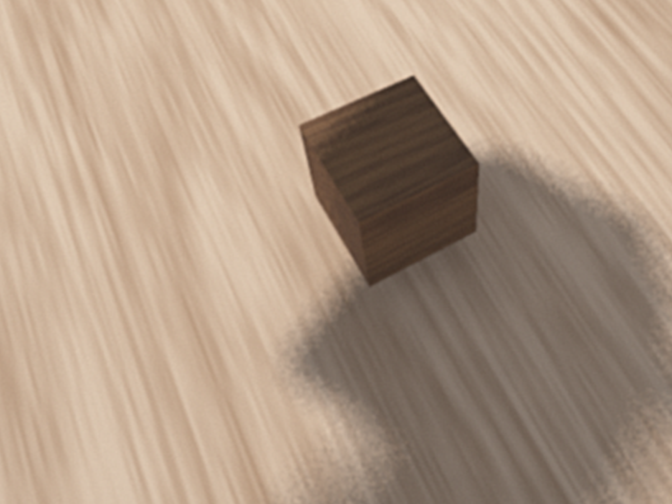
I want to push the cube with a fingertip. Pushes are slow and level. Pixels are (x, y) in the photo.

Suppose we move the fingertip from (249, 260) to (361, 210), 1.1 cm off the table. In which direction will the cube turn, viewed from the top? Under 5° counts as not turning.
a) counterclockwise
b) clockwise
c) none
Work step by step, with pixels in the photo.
In the photo, it goes mostly right.
The center of mass is at (391, 180). Projected to the push's height, it's at (393, 196).
The push's line passes through the center of mass.
Pushing right, through the center of mass, slides it with almost no turn.
Answer: c
